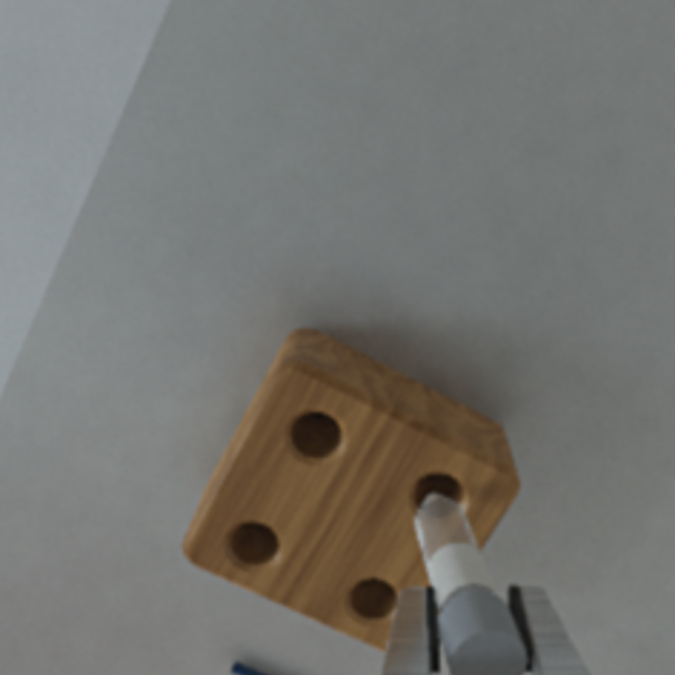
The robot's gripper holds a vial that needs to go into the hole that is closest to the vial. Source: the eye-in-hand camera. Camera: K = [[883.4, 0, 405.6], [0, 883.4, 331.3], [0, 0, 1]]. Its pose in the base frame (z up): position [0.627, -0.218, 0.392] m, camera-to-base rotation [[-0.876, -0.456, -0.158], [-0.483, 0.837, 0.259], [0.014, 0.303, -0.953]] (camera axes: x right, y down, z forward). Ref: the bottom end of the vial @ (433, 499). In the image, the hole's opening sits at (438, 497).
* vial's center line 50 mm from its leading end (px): (473, 620)
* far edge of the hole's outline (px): (441, 520)
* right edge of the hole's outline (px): (464, 495)
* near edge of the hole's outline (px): (436, 475)
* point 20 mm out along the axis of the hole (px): (443, 539)
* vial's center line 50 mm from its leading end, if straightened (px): (444, 622)
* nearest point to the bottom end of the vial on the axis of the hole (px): (439, 504)
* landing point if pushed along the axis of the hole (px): (432, 492)

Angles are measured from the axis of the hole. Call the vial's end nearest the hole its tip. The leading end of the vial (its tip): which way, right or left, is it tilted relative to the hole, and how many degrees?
Left, 7°

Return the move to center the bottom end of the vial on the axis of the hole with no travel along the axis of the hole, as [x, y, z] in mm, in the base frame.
[-2.2, 0.5, 0.0]

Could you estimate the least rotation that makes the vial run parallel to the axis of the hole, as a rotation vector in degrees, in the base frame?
[-3, 6, 0]

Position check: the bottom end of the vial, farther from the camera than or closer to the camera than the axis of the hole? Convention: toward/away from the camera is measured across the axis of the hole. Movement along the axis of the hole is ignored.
closer

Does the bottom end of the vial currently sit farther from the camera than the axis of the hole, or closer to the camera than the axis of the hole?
closer

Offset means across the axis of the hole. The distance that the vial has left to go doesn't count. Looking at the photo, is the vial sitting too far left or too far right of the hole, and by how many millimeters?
Too far left, 1 mm

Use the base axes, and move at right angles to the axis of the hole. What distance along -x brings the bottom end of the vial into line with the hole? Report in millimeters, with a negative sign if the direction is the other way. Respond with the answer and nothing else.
2
